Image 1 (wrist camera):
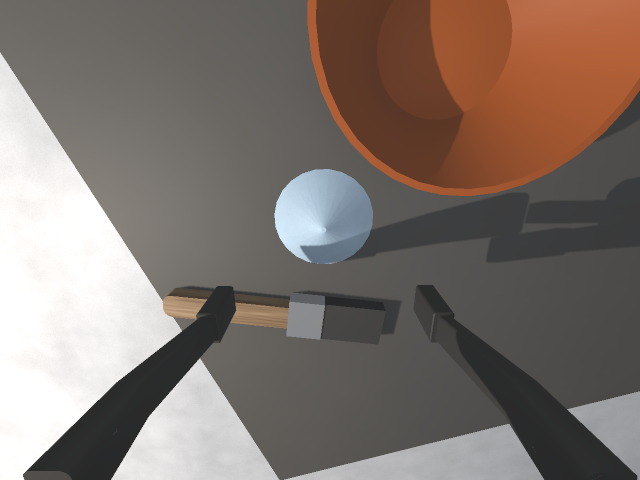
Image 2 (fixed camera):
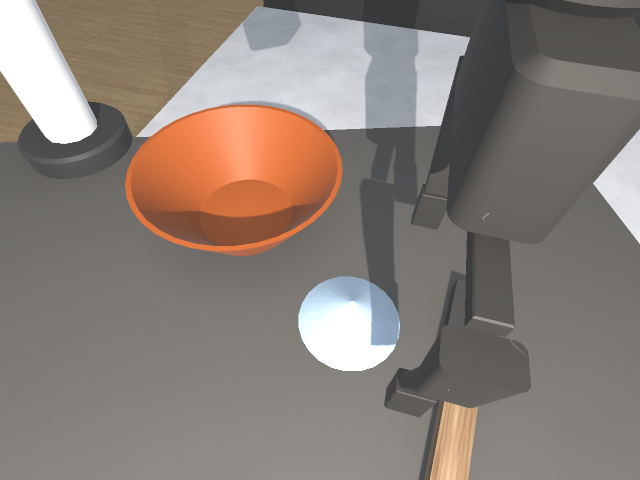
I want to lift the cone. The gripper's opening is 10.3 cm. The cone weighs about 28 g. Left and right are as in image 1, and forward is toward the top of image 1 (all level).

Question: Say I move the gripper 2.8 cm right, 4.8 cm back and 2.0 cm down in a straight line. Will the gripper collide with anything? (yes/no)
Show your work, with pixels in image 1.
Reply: Path of the gripper's tip: (324, 298) to (363, 344)
Height above the table: 4.9 cm to 2.9 cm
Nothing is in the way.
Answer: no
